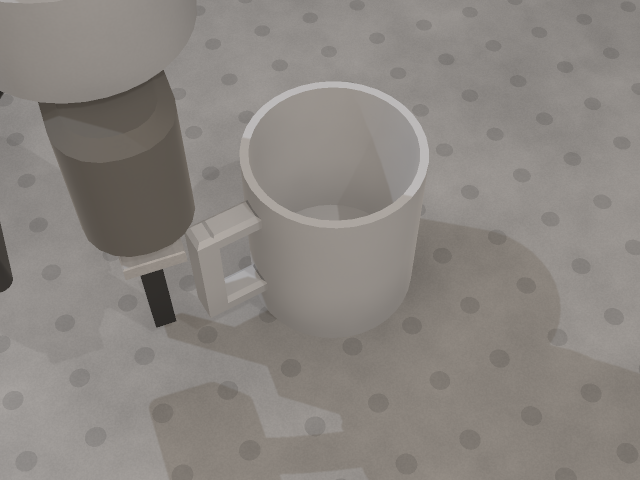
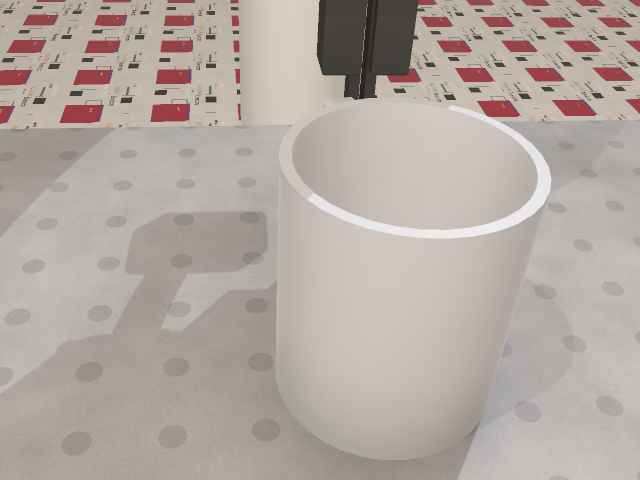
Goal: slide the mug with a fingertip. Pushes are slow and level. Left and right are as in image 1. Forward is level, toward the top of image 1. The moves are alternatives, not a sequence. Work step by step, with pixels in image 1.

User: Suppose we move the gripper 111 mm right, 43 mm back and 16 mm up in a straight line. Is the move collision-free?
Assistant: Path of the gripper's tip: (163, 315) to (420, 387)
Height above the table: 6 mm to 23 mm
After 16 mm, a finger hits the mug at (199, 299).
Answer: No.

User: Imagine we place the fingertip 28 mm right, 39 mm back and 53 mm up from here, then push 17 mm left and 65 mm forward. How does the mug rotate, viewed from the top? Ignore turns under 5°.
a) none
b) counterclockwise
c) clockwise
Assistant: Center of mass: (320, 228)
Path: (208, 336) to (177, 198)
Looking along the push, its line passes 58 mm left of the center of mass.
Pushing on the left turns it clockwise.
Answer: c

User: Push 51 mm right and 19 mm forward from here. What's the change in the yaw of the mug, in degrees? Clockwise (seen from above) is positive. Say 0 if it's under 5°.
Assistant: Center of mass: (320, 228)
Path: (163, 315) to (277, 278)
Looking along the push, its line passes 1 mm left of the center of mass.
That leaves almost no lever to turn it.
Answer: 0

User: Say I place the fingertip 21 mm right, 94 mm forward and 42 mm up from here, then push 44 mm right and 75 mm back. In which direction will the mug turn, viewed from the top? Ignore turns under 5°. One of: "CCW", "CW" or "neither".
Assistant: Center of mass: (320, 228)
Path: (216, 95) to (310, 227)
Looking along the push, its line passes 8 mm right of the center of mass.
Pushing on the right turns it counterclockwise.
Answer: CCW

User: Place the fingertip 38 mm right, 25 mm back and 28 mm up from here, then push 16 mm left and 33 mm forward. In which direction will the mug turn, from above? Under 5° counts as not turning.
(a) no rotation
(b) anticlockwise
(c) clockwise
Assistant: Center of mass: (320, 228)
Path: (241, 335) to (207, 265)
Looking along the push, its line passes 51 mm left of the center of mass.
Pushing on the left turns it clockwise.
Answer: c
